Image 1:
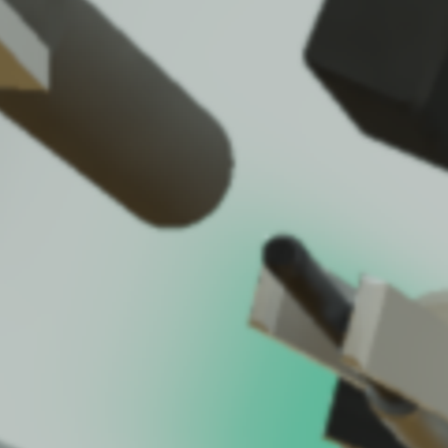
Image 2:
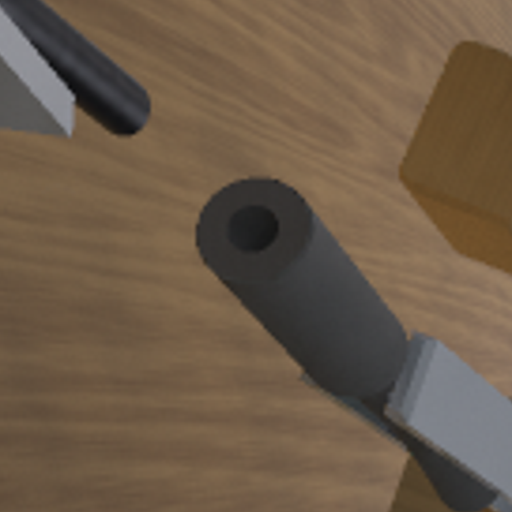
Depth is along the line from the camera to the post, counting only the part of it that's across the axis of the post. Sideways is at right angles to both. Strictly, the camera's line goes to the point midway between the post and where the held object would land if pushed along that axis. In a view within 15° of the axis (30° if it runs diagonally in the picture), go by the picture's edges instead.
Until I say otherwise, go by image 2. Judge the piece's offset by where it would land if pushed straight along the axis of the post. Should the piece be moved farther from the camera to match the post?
No
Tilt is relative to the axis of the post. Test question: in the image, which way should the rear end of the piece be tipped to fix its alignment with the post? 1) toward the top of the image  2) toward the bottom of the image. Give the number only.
1
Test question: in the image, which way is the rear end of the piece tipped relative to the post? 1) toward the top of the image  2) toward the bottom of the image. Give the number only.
2
